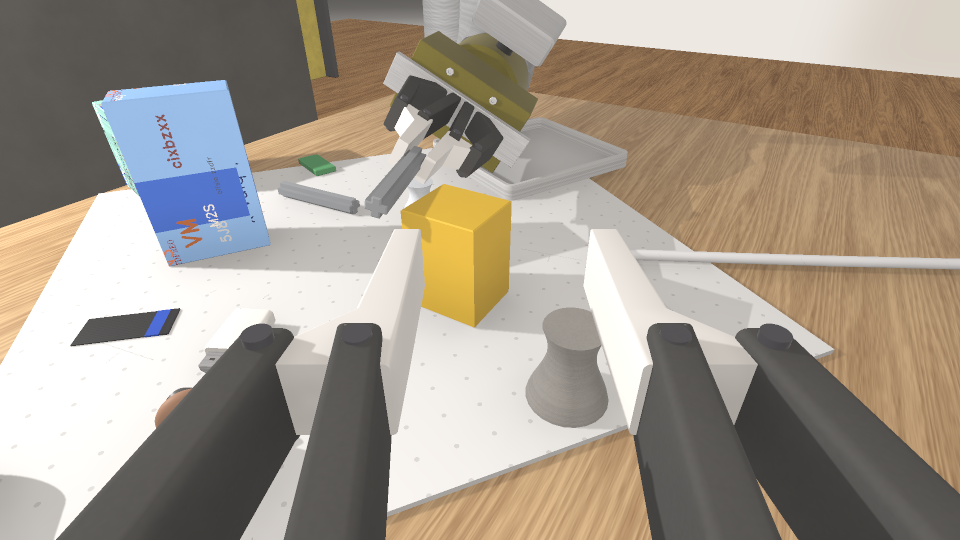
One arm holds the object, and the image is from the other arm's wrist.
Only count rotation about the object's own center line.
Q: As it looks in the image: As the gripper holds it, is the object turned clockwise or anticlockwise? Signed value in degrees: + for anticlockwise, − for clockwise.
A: +18
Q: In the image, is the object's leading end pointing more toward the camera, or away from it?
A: toward
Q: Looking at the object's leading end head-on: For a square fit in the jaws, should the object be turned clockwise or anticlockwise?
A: clockwise
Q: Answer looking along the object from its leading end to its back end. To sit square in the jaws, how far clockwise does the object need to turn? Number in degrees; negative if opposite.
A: +18
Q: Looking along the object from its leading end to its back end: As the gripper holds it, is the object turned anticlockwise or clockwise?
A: anticlockwise
